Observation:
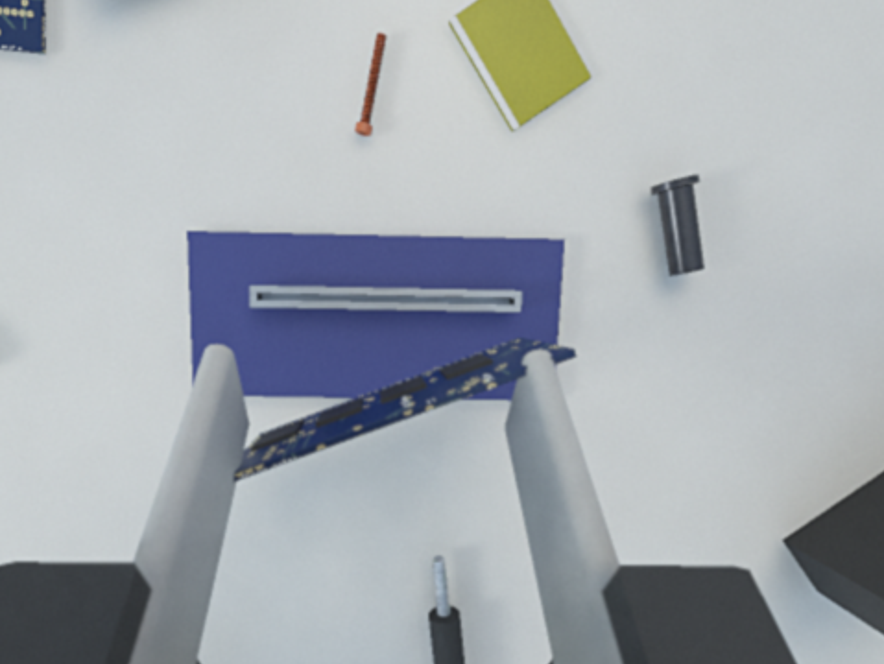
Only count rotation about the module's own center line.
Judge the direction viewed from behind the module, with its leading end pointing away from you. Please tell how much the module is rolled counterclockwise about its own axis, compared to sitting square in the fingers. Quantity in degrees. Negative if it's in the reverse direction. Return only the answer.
21
